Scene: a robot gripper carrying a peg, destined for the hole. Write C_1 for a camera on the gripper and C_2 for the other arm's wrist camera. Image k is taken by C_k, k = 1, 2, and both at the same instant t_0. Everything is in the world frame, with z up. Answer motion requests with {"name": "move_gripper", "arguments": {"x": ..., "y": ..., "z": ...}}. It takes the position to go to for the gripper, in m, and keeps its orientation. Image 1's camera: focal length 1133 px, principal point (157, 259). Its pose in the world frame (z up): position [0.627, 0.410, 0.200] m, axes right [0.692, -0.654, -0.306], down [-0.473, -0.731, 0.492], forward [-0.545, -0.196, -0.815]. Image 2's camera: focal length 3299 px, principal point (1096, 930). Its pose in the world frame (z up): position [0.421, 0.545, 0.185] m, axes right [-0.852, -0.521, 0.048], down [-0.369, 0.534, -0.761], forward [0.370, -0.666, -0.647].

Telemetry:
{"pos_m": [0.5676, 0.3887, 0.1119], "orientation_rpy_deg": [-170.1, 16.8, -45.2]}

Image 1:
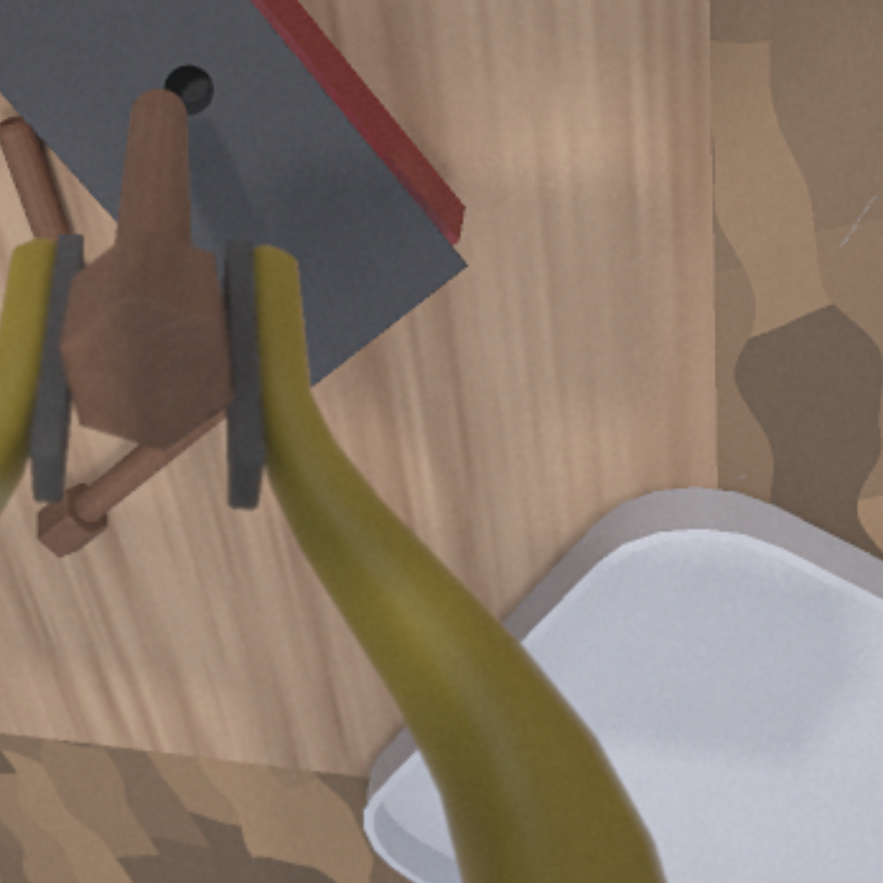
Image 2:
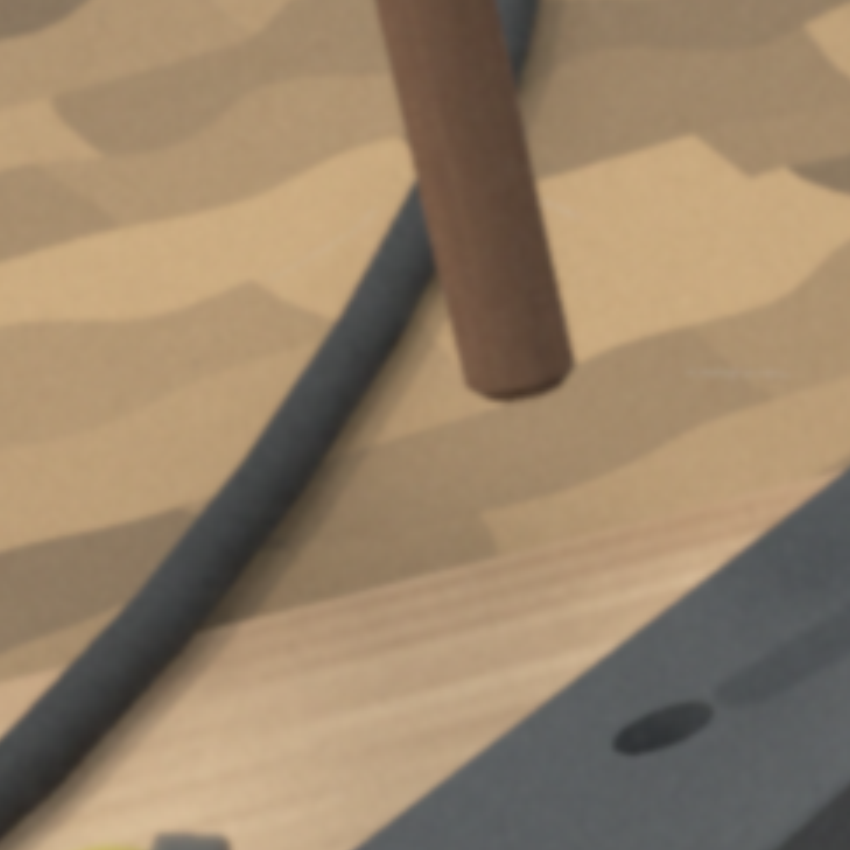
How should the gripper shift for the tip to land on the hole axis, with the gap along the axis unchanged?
{"name": "move_gripper", "arguments": {"x": 0.5706, "y": 0.3855, "z": 0.1106}}
